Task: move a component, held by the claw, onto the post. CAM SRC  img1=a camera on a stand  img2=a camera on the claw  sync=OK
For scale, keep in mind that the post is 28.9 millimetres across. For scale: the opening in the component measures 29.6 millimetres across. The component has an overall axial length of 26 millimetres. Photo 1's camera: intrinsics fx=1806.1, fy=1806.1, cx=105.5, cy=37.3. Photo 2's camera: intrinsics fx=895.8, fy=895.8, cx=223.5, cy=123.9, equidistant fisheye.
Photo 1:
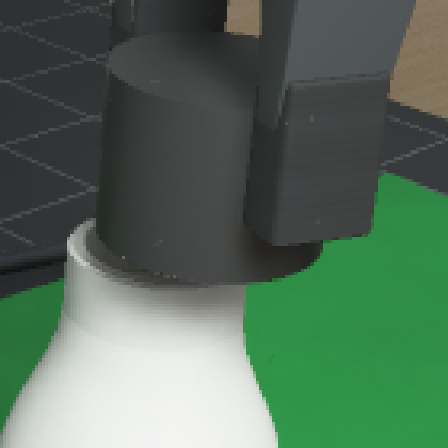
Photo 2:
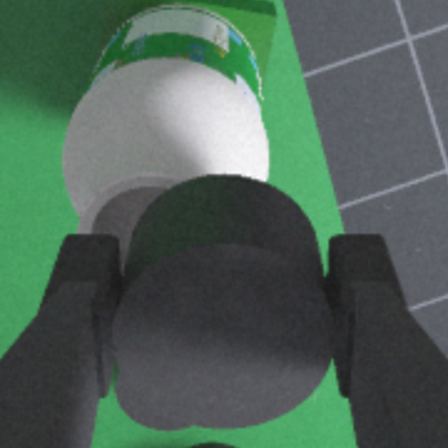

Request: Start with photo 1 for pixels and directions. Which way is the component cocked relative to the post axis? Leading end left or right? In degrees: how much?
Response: 0.0°
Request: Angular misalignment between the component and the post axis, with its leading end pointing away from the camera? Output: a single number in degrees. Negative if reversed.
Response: 0.0
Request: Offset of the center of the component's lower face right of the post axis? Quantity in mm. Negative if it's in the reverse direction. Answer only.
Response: 7
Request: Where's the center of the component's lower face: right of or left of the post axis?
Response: Right
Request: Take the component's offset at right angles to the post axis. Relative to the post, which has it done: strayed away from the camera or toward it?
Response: toward
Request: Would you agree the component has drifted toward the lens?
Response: Yes
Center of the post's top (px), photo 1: (159, 245)
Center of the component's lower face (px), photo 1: (208, 233)
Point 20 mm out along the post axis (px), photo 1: (169, 127)
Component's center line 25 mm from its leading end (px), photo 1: (223, 77)
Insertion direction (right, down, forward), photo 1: [-0.07, 0.95, 0.31]
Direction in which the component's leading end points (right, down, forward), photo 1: [-0.07, 0.95, 0.31]
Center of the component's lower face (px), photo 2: (224, 261)
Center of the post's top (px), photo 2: (152, 244)
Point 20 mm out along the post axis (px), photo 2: (143, 298)
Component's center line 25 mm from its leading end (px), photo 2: (224, 337)
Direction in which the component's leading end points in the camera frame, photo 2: [0.00, -0.34, 0.94]
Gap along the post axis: 8 mm
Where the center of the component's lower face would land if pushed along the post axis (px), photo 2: (224, 241)
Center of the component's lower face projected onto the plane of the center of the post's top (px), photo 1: (203, 281)
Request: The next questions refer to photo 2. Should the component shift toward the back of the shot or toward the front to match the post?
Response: Toward the back
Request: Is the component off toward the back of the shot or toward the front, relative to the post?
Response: Toward the front
